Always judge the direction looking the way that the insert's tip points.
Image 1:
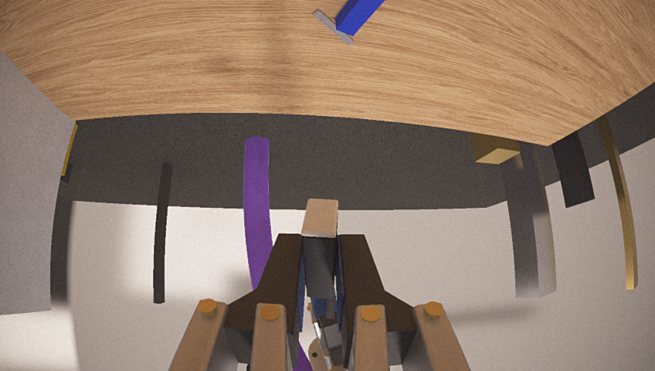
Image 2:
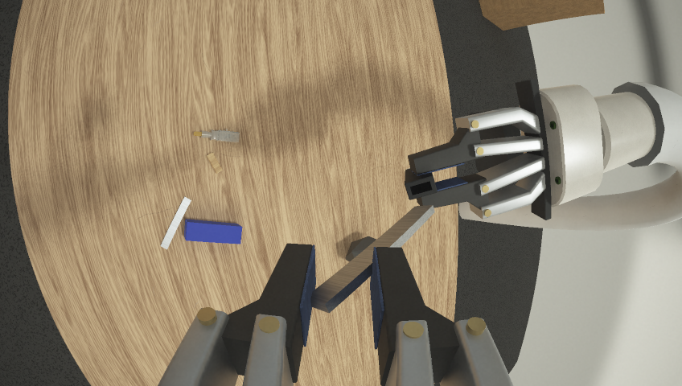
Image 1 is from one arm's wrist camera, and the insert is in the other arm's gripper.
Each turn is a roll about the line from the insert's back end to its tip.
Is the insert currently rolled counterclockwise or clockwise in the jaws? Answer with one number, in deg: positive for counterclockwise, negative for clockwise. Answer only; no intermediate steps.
27
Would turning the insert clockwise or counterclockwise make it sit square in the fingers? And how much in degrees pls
Clockwise, 27°
